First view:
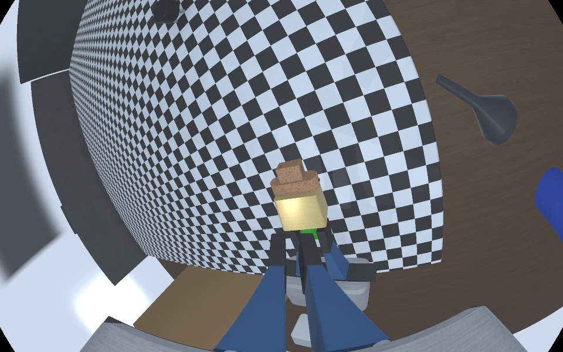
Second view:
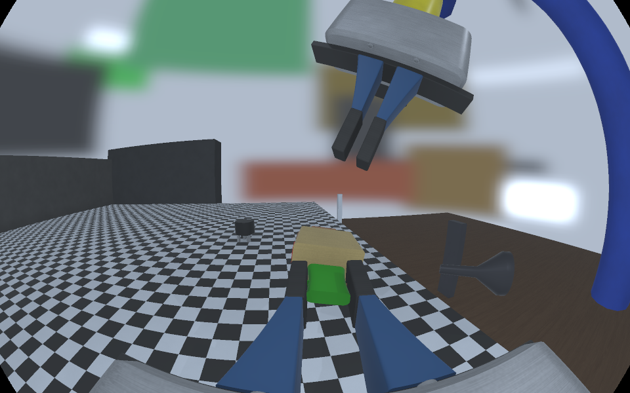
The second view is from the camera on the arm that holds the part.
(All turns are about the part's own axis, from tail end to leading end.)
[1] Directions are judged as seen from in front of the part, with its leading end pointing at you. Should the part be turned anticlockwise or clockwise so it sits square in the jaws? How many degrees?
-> clockwise, 8 degrees
